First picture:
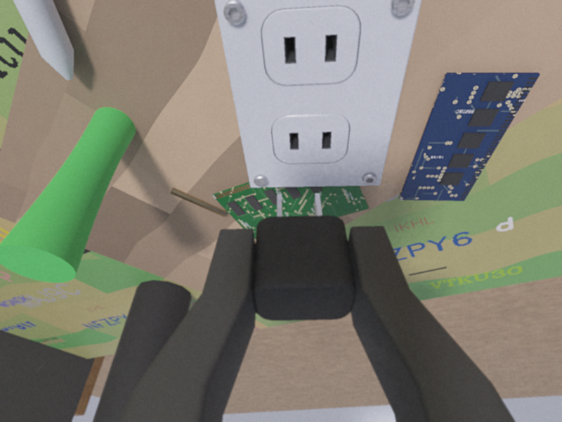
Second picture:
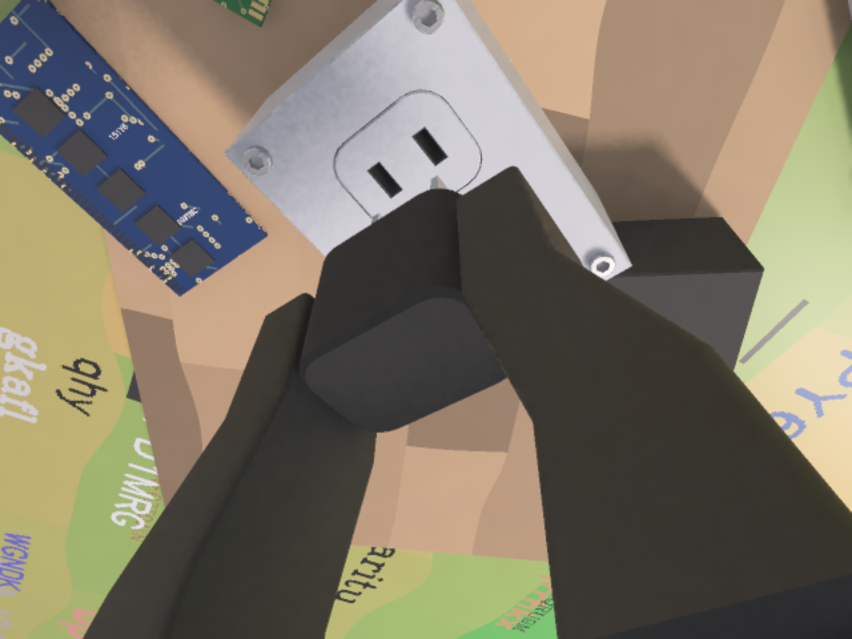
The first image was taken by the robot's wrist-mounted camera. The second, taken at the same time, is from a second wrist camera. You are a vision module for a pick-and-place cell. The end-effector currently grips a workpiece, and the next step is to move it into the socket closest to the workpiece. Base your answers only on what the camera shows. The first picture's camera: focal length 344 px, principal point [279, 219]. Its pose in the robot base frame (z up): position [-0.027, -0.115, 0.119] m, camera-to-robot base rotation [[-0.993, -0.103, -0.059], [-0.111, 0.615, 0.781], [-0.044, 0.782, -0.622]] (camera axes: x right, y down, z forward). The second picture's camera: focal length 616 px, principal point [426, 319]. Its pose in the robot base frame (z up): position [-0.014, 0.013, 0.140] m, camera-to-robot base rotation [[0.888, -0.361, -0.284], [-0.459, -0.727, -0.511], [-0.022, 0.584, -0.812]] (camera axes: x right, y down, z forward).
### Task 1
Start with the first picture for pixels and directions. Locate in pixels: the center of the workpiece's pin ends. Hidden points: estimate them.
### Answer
[298, 199]

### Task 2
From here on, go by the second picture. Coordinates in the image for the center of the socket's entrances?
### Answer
[407, 163]

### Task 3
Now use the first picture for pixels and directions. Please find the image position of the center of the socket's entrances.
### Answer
[310, 141]

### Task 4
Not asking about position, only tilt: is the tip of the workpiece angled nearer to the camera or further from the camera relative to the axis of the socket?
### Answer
Further

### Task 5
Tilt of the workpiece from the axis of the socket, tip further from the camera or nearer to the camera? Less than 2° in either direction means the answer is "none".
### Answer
Further

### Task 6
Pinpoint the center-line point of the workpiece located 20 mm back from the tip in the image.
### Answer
[300, 245]

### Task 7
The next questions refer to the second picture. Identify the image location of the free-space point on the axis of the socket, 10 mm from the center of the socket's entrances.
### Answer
[404, 182]

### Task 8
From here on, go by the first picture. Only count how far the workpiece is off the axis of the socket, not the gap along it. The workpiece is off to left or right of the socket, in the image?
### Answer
Left

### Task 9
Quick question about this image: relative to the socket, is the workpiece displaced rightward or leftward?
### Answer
It's displaced leftward.

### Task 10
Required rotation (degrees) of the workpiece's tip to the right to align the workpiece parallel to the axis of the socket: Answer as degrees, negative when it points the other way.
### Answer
3

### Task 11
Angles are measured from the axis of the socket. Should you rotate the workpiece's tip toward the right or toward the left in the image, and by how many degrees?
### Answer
Toward the right, 3°

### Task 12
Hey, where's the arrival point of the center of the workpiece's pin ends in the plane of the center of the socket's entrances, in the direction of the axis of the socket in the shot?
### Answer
[298, 143]

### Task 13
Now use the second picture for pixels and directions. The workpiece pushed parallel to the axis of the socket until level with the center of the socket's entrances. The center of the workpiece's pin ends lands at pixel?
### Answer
[420, 147]

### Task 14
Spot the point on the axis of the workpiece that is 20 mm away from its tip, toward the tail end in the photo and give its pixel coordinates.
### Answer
[411, 276]

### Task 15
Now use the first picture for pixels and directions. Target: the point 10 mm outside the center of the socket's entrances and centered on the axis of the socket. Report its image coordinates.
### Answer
[310, 158]

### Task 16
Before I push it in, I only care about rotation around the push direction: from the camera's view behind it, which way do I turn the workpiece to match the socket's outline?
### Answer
Counterclockwise

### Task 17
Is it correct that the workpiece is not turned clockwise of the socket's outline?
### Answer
No

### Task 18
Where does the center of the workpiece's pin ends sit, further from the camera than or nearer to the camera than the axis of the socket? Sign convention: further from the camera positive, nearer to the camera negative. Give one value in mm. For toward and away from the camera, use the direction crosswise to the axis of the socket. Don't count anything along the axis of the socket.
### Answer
1

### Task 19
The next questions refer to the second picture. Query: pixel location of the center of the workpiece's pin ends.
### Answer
[414, 208]

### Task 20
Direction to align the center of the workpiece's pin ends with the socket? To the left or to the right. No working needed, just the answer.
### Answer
Left

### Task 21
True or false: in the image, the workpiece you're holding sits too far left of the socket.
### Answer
False
